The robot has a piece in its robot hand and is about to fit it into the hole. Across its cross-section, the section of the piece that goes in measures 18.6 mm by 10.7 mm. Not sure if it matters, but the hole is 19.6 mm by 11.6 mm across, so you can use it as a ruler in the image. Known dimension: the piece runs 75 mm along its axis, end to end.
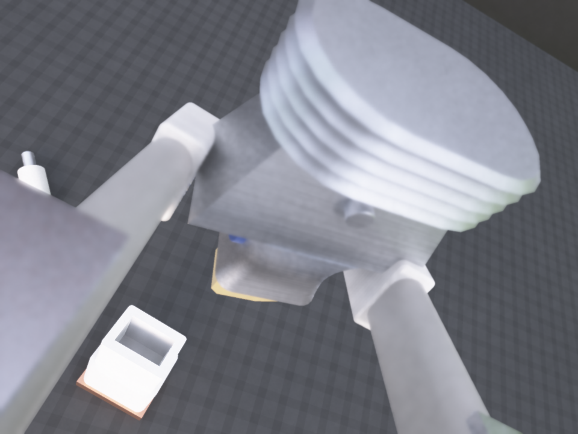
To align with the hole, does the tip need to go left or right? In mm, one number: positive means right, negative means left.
-12.9

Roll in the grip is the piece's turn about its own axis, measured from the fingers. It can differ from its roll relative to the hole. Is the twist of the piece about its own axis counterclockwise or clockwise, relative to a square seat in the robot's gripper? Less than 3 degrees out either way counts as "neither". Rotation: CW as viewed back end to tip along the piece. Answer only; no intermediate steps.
counterclockwise

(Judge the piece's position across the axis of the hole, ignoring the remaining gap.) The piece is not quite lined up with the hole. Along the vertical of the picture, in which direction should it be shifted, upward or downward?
Upward

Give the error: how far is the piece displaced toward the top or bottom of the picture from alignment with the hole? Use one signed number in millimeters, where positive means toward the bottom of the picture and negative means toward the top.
+6.7 mm

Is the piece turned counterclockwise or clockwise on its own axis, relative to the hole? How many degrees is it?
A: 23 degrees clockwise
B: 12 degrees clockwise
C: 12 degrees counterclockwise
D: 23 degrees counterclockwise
D

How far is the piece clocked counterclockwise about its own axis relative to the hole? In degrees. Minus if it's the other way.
23

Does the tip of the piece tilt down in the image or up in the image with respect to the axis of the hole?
up

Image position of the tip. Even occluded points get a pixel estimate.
[237, 286]

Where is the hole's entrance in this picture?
[146, 340]

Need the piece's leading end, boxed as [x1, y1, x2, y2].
[216, 271, 256, 301]

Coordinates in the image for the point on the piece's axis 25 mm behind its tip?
[277, 245]

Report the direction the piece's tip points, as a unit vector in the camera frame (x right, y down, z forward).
[-0.46, 0.50, 0.73]

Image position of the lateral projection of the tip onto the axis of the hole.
[195, 254]

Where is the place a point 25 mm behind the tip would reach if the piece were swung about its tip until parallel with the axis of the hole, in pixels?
[276, 237]

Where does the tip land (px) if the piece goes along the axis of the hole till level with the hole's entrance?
[175, 363]
